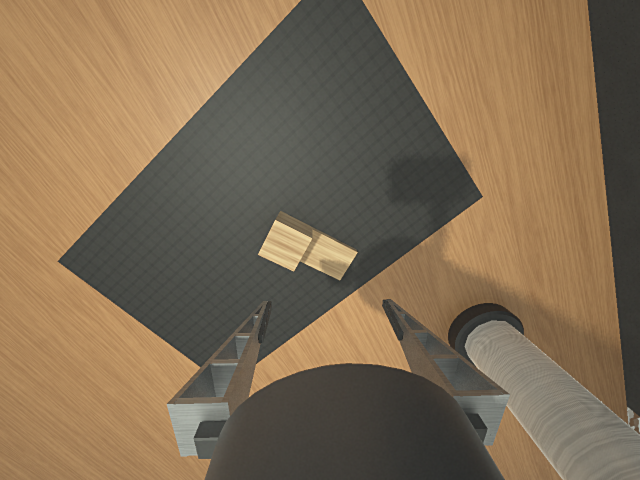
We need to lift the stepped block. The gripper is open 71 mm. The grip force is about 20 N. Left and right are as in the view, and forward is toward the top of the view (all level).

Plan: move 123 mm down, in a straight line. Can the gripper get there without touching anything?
No.

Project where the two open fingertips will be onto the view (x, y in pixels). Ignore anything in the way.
[288, 241] and [352, 240]

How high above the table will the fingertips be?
11 mm

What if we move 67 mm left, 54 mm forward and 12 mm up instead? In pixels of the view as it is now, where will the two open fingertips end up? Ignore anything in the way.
[131, 229] and [270, 228]

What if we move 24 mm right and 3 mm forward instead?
[309, 299] and [419, 297]

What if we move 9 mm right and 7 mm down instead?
[287, 298] and [393, 296]

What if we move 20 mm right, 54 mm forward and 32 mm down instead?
[302, 209] and [404, 209]

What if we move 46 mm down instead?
[280, 271] and [366, 270]

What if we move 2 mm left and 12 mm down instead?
[271, 294] and [374, 292]

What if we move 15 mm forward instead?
[270, 282] and [384, 281]

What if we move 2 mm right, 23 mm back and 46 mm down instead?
[284, 296] and [367, 295]
